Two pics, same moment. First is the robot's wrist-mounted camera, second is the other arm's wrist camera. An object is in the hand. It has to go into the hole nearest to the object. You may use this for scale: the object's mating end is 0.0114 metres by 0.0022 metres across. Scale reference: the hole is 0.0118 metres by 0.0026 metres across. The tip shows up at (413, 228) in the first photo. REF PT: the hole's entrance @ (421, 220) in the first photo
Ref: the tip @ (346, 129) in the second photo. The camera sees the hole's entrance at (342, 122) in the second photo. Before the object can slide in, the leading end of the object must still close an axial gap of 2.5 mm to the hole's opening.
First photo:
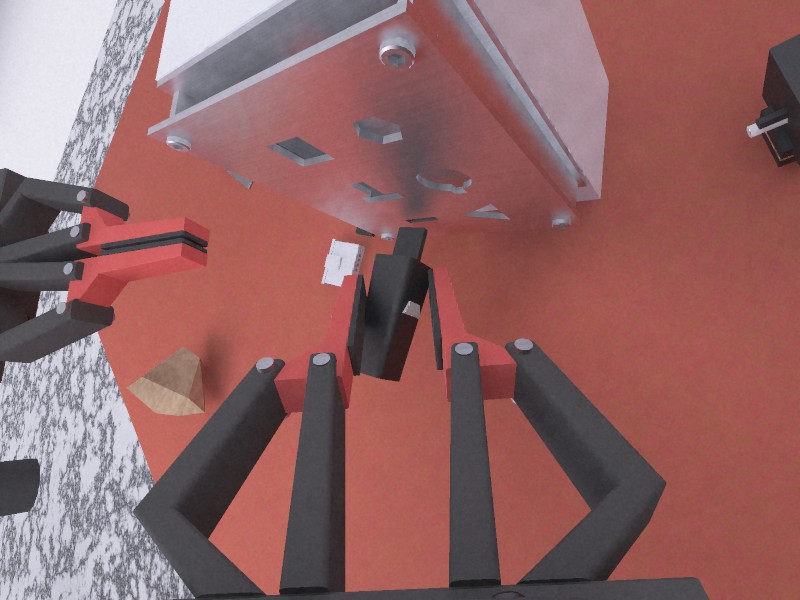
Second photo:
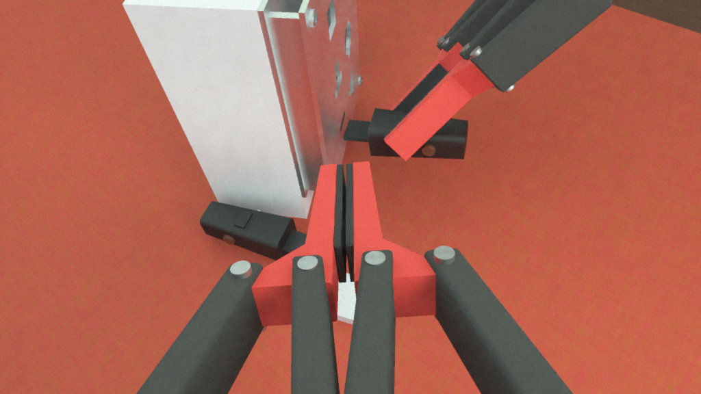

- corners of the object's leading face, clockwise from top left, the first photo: (400, 226), (424, 227), (427, 229), (403, 229)
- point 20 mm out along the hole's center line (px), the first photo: (415, 274)
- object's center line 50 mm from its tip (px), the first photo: (379, 363)
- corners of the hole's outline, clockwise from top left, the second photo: (344, 111), (344, 115), (340, 133), (340, 129)
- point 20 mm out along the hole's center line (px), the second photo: (384, 125)
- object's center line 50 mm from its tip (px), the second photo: (455, 139)
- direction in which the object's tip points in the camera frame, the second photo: [-0.96, -0.12, 0.27]
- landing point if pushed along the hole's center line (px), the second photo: (341, 129)
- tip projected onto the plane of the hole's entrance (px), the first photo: (414, 221)
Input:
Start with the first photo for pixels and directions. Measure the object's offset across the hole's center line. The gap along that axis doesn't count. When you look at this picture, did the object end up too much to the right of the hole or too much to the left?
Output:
left
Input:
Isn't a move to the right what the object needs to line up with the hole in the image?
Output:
Yes
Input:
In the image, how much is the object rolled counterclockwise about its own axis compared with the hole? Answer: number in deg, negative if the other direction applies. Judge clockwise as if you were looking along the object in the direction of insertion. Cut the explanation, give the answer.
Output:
-2
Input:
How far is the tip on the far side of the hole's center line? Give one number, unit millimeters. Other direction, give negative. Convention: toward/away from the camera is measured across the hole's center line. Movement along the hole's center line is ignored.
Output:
3.0
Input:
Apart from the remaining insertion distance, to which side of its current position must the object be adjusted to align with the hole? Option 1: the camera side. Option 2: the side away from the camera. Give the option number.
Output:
1
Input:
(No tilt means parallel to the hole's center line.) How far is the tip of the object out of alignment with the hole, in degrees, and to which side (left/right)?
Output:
7 degrees, right
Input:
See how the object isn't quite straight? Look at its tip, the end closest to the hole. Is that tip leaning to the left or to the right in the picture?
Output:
Right
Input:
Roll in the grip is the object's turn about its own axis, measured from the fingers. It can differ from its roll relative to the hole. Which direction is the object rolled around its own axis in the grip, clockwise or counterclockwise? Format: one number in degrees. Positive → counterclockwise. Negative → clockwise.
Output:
31
